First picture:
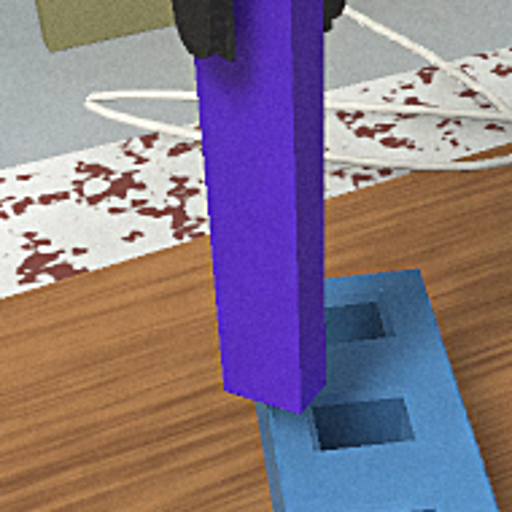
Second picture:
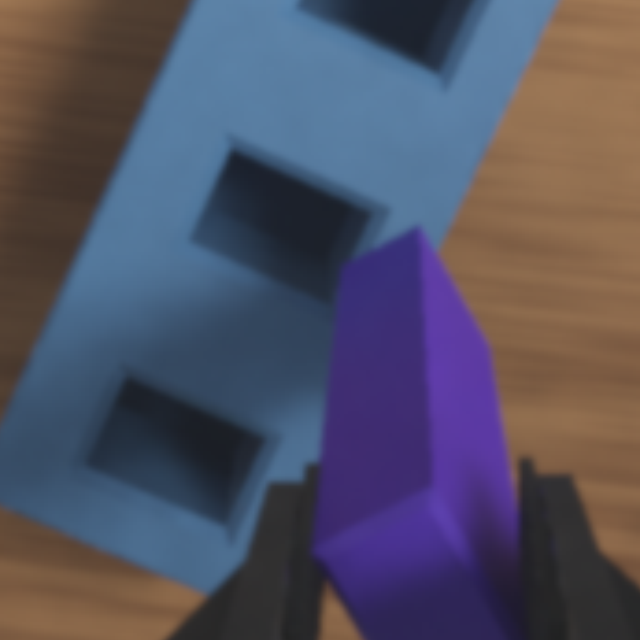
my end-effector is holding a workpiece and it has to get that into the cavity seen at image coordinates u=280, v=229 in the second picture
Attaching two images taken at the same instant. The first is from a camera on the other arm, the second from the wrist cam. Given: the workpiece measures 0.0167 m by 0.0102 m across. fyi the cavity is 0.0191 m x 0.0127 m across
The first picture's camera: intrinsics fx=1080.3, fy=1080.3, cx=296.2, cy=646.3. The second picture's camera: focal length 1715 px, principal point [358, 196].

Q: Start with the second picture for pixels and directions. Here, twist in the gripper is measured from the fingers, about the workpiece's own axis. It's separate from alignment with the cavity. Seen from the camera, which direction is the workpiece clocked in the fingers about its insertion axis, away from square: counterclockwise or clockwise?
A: counterclockwise

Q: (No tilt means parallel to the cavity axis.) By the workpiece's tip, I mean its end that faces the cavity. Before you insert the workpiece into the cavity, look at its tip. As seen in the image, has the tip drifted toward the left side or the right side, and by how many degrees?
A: The right side, 3 degrees

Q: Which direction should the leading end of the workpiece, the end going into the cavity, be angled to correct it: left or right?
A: left

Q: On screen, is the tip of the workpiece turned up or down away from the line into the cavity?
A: up

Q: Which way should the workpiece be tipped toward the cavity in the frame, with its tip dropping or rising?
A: dropping

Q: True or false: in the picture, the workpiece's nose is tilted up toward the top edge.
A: True

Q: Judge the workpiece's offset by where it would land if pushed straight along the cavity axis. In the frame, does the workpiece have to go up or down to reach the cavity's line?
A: It has to go up in the frame.

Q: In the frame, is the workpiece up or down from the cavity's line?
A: It's down from the line in the frame.

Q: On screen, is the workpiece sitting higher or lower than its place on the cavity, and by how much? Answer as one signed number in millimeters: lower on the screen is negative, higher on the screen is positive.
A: -7.3 mm

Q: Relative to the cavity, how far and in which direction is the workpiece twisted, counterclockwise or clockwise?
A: It's twisted 36° clockwise.

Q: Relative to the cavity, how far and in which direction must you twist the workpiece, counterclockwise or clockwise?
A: Twist it 36° counterclockwise.

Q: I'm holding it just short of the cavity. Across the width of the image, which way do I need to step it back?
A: To the left.
